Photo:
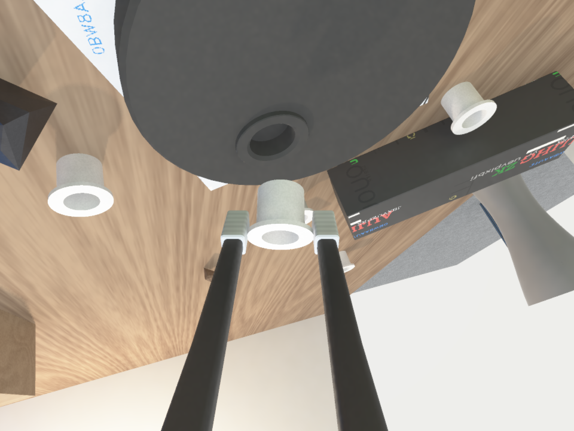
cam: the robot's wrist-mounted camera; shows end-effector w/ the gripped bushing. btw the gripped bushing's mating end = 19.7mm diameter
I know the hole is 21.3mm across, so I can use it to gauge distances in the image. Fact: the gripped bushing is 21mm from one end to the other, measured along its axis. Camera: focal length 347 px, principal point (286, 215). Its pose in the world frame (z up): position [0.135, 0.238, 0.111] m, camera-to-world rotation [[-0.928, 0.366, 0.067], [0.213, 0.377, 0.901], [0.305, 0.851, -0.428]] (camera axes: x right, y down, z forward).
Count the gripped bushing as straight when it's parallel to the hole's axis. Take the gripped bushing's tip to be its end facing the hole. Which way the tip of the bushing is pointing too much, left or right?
It points too much to the right.
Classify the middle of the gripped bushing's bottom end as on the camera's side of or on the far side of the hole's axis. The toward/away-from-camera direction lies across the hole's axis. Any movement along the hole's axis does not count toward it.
far side
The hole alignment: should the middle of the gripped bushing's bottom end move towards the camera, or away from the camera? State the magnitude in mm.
towards, 2.6 mm
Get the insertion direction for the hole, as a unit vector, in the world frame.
[0.00, 0.00, -1.00]
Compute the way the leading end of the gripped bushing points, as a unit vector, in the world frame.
[-0.30, 0.06, -0.95]
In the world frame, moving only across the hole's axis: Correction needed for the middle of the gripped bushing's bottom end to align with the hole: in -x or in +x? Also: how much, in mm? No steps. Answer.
-x, 4.5 mm
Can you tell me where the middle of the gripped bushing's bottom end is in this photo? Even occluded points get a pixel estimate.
(280, 191)
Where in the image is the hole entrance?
(273, 143)
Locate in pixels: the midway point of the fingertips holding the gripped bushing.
(280, 219)
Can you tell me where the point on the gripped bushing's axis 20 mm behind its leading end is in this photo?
(280, 235)
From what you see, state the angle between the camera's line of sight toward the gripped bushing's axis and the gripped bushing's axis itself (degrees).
60°
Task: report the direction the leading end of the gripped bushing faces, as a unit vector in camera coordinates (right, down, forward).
[0.00, -0.90, 0.44]
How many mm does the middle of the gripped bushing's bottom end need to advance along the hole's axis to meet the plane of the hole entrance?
23.0 mm
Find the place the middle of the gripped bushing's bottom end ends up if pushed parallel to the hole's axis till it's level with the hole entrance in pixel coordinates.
(265, 150)
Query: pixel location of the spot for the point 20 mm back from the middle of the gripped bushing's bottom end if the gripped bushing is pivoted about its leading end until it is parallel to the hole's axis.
(295, 233)
